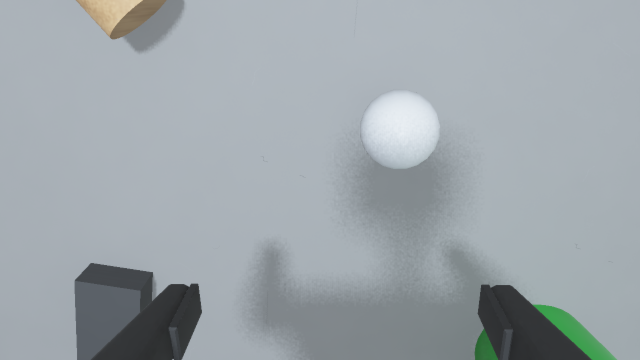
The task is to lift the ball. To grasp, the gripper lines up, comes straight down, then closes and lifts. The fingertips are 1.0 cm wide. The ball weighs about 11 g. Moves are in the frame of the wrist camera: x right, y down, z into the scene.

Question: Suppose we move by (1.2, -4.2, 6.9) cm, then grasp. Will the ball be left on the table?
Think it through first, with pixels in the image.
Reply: Open fingertips: (270, 157) and (451, 156)
Their height above the table: 2.0 cm
Way in: clear.
The fingers overlap it by 1.2 cm from their tips.
They meet a corner or a slope.
That's too steep for friction to hold.
Answer: Yes
